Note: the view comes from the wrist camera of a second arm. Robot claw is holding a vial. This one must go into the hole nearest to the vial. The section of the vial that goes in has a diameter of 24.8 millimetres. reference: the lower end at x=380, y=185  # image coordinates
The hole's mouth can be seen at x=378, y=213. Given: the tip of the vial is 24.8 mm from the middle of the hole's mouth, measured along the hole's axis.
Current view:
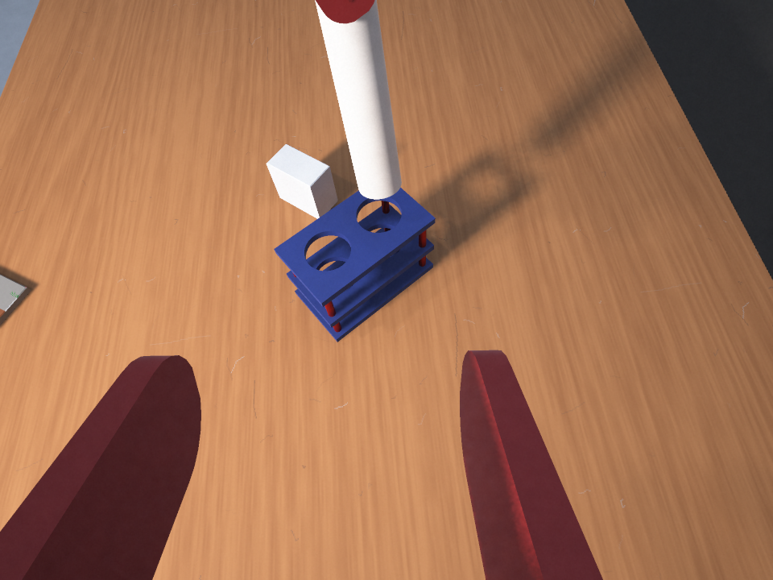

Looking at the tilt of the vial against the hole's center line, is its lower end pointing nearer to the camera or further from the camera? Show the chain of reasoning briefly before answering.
If it were straight, the vial would be seen about 40° from end-on
It's seen about 51° from end-on
Its back end leans 51 - 40 = 11° further from the camera, so its lower end points nearer to the camera
=> nearer

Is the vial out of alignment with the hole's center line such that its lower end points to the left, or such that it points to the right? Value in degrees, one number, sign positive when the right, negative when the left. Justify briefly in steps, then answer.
Lower end at x=380, y=185
50 mm back along its center line: x=365, y=106
If it were straight, that would be at x=372, y=117
The difference has a component of 5.6 px to the left
At about 2.07 px/mm, that's 5.6 / 2.07 = 2.7 mm
Its back end leans asin(2.7 / 50) = 3° that way, so its lower end points to the right
=> 3

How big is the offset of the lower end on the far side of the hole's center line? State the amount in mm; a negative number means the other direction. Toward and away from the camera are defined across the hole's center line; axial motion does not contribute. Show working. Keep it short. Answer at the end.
Lower end at x=380, y=185, hole at x=378, y=213
Gap along the axis ≈ 24.8 mm
Pushed straight in, it lands at x=383, y=212
Its miss has a component of 1.1 px further from the camera
Scale that way ≈ 1.32 px/mm
Offset = 1.1 / 1.32 = 0.8 mm
=> 0.8

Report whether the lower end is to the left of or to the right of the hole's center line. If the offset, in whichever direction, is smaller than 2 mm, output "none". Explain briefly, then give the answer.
Lower end at x=380, y=185, hole at x=378, y=213
Gap along the axis ≈ 24.8 mm
Pushed straight in, it lands at x=383, y=212
Its miss has a component of 4.5 px to the right
Scale that way ≈ 1.63 px/mm
Offset = 4.5 / 1.63 = 2.8 mm
=> right
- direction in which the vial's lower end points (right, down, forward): [0.13, 0.60, 0.79]
